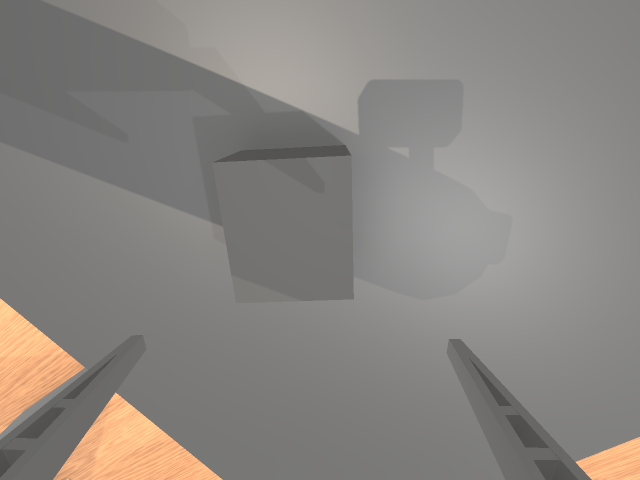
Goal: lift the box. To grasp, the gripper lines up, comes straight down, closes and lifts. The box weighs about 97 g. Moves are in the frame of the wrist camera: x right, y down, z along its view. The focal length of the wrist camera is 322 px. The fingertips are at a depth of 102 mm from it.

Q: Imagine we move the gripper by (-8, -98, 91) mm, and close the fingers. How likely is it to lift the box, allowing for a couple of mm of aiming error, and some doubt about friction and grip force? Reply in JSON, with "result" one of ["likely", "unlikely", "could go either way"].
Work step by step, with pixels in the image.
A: Open fingertips: (214, 131) and (374, 130)
Their height above the table: 30 mm
Way in: clear.
Between the pads: nothing. They close 8 mm to the side of it.
Answer: {"result": "unlikely"}
